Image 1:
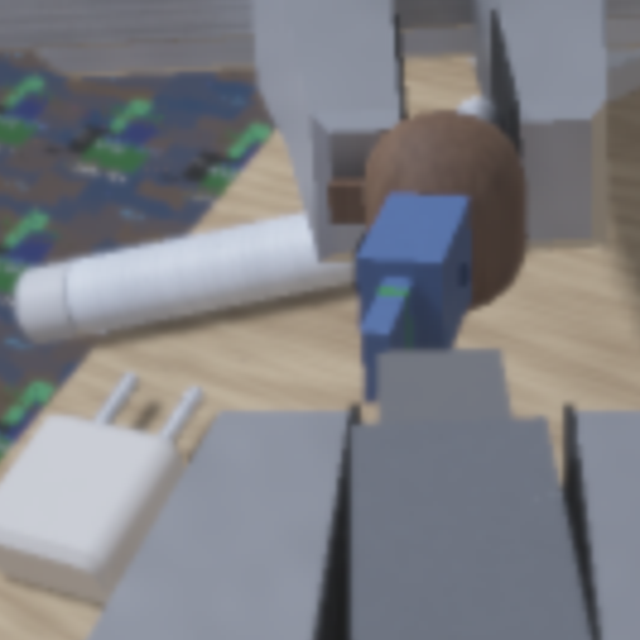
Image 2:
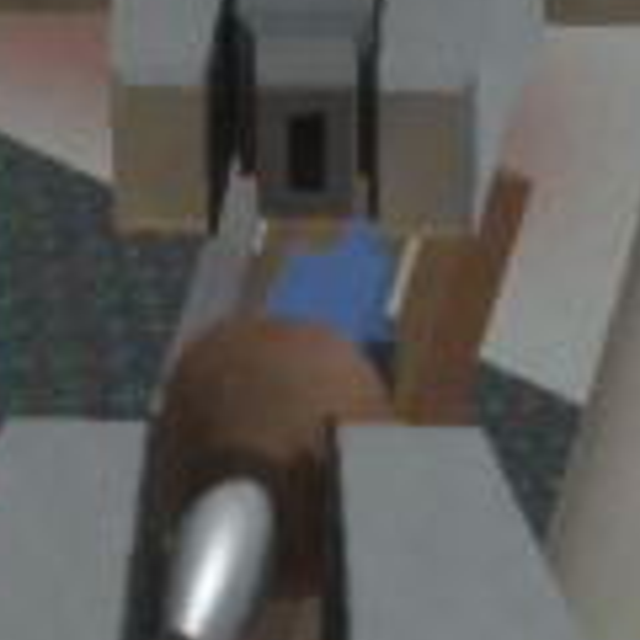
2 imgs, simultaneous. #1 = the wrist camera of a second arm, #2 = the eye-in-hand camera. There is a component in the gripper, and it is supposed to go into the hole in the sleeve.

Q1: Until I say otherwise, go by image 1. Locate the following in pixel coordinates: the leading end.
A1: (376, 369)
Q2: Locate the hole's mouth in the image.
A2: (439, 427)
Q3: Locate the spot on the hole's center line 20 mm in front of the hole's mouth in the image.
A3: (424, 265)
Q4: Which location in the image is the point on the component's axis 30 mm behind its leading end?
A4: (463, 172)
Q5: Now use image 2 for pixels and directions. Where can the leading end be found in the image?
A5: (364, 256)
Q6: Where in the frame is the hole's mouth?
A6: (307, 153)
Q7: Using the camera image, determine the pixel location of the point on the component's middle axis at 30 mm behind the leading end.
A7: (237, 537)
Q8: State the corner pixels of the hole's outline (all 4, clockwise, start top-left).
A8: (288, 113), (325, 113), (325, 192), (289, 192)
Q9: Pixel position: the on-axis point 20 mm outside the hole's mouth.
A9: (311, 300)
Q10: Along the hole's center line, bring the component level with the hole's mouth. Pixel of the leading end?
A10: (357, 182)
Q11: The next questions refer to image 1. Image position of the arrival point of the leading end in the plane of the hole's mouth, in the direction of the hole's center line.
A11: (379, 464)
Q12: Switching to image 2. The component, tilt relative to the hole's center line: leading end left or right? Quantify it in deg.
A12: Right, 14.3 degrees
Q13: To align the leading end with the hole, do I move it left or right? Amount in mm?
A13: Left, 3 mm
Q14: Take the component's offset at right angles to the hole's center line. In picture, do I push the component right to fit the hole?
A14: No
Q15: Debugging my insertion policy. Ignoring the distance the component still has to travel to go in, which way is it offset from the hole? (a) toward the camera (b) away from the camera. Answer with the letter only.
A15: b
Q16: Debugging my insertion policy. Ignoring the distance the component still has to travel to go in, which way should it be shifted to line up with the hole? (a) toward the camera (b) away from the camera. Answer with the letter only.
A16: a
